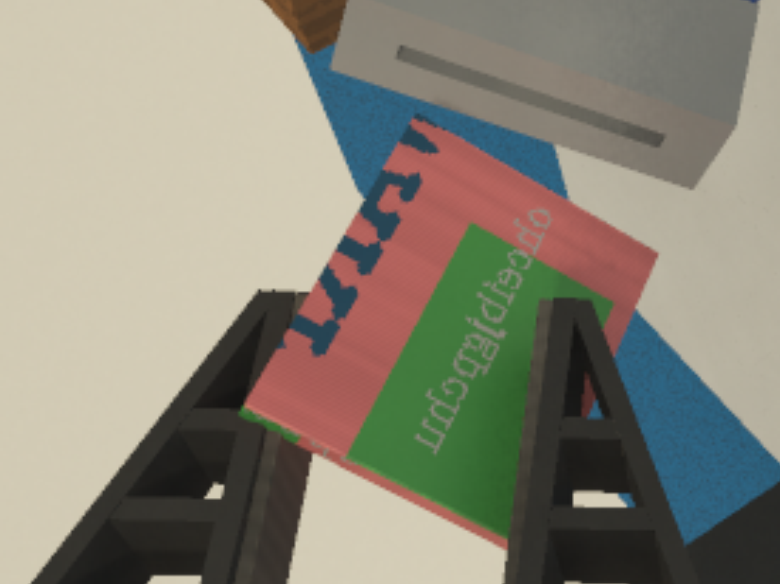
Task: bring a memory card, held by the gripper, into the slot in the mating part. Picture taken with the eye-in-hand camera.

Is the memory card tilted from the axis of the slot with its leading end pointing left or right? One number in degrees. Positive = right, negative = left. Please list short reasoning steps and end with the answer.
Leading end at (536, 189)
30 mm back along its center line: (397, 463)
If it were straight, that would be at (458, 503)
The difference has a component of 68.3 px left
At about 13.06 px/mm, that's 68.3 / 13.06 = 5.2 mm
Its tail end leans asin(5.2 / 30) = 10° that way, so its leading end points right
=> +10
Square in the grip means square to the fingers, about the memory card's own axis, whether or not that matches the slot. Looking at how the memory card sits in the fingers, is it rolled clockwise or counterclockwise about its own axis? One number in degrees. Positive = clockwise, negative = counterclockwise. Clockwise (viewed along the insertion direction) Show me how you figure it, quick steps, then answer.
Across its leading end, its midline runs from (412, 117) to (655, 257)
Square in the fingers, that would run from (408, 160) to (667, 217)
So it's rolled about 29° clockwise
=> +29
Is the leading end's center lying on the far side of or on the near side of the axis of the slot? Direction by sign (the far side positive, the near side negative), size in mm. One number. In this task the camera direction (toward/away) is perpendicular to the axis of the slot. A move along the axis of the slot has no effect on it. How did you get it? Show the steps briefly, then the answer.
Leading end at (536, 189), slot at (533, 98)
Gap along the axis ≈ 8.7 mm
Pushed straight in, it lands at (557, 108)
Its miss has a component of 3.6 px to the far side
Scale that way ≈ 6.06 px/mm
Offset = 3.6 / 6.06 = 0.6 mm
=> +0.6
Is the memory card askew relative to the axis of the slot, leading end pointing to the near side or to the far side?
far side
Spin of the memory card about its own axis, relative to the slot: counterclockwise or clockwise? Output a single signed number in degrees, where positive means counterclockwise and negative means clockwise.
-6
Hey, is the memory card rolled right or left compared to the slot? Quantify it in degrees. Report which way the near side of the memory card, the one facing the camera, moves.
6° right
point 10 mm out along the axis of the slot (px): (508, 191)
